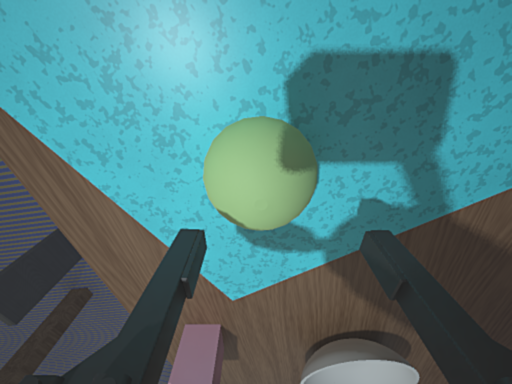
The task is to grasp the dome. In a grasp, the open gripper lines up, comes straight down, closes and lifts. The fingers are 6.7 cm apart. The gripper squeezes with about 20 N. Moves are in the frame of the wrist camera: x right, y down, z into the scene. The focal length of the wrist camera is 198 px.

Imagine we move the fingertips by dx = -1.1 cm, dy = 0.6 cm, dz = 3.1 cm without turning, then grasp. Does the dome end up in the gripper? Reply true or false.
false

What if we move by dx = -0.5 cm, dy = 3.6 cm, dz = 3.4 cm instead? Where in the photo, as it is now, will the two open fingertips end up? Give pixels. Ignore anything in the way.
(211, 284) and (323, 285)
